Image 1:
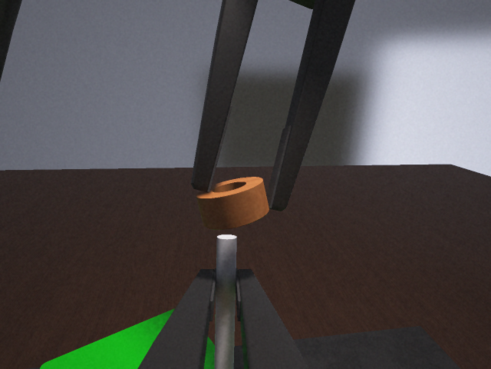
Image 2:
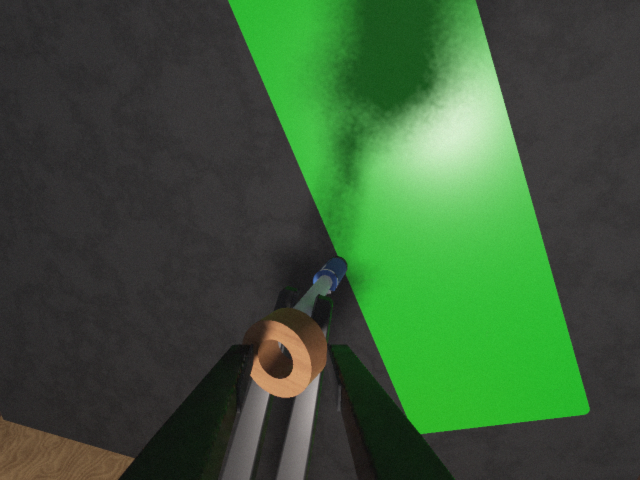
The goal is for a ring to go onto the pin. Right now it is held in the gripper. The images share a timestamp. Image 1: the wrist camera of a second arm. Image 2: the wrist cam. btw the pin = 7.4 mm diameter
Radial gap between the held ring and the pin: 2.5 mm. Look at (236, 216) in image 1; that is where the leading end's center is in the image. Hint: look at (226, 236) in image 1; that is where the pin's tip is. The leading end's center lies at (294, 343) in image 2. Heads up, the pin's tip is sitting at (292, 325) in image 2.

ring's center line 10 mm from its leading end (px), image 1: (230, 189)
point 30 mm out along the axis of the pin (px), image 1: (228, 155)
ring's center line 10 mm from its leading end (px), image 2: (277, 357)
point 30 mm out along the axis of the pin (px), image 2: (264, 362)
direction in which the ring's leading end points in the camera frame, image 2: [0.45, -0.19, 0.87]
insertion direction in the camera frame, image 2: [0.18, -0.12, 0.98]
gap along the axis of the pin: 8.2 mm
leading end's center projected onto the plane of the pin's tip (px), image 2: (300, 334)
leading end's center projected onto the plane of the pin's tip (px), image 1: (235, 238)
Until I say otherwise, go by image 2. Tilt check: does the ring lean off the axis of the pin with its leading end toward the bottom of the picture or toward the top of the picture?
up
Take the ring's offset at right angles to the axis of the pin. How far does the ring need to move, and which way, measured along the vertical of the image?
3.2 mm toward the top
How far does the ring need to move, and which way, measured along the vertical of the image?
3.2 mm toward the top
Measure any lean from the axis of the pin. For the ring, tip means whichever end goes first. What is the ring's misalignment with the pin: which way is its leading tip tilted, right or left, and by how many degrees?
Right, 16.2 degrees
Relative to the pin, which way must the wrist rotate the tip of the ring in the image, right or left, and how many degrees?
Left, 16.2 degrees
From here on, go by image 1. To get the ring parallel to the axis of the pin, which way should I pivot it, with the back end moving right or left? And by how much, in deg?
right, 14.5°
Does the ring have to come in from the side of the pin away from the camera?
No
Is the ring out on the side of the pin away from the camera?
No
